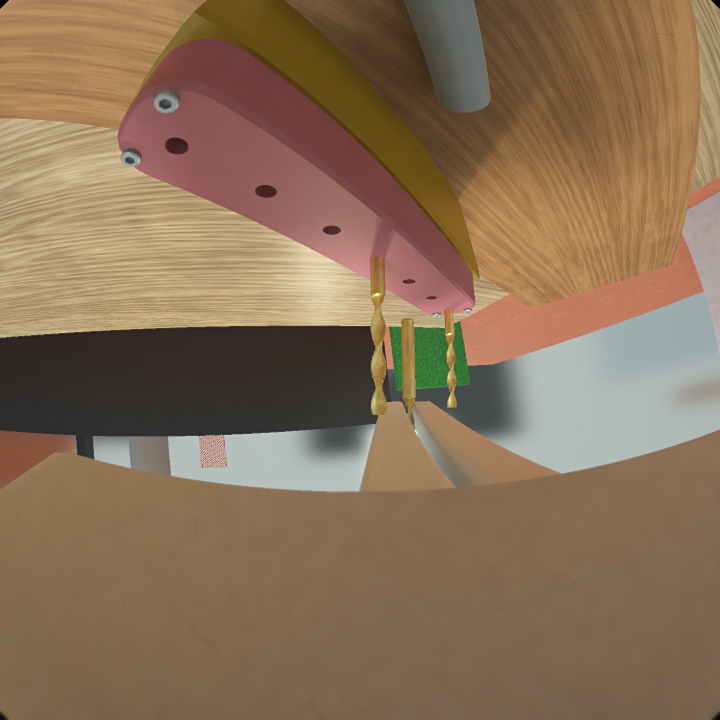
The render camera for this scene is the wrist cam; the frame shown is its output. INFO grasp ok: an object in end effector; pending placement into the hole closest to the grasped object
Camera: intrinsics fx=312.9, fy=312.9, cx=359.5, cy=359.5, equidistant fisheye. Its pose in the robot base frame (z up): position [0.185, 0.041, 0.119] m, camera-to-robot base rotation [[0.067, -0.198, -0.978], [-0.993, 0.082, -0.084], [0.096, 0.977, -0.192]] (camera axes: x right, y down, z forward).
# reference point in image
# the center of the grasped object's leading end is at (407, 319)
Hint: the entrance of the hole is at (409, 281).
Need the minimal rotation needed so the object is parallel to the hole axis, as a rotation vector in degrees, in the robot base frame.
[0, 0, 0]
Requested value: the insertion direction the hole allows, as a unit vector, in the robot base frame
[0.07, -0.09, -0.99]
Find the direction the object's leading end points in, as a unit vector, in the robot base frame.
[0.07, -0.09, -0.99]
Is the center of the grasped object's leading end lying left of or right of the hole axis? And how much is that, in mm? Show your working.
Leading end at (407, 319), hole at (409, 281)
Gap along the axis ≈ 15.0 mm
Pushed straight in, it lands at (405, 281)
Its miss has a component of 3.1 px left
Scale that way ≈ 2.6 px/mm
Offset = 3.1 / 2.6 = 1.2 mm
So: 1.2 mm left
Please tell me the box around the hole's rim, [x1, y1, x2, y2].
[402, 279, 415, 283]
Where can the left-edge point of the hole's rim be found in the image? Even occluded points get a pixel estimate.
(402, 281)
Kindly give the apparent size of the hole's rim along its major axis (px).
13
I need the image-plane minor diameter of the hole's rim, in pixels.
5
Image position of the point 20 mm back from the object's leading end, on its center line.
(408, 373)
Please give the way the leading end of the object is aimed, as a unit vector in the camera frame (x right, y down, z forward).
[0.00, -0.99, 0.13]
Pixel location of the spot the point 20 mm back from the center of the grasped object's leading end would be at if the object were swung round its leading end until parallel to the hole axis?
(408, 373)
